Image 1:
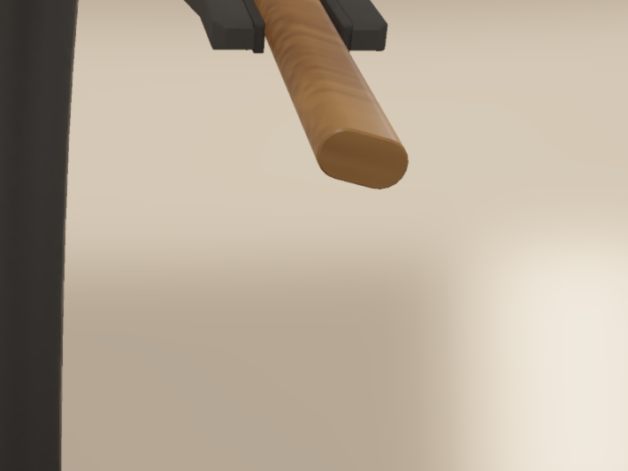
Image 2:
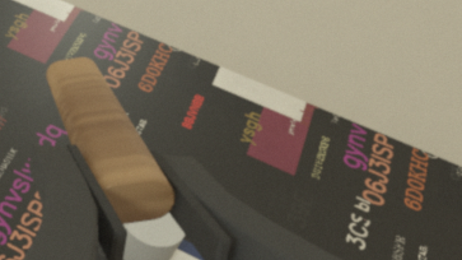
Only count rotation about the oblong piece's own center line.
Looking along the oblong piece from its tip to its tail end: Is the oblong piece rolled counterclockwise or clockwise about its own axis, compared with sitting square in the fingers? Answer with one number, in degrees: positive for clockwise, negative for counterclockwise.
+16
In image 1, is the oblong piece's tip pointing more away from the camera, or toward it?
toward
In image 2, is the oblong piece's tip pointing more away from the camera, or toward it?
away
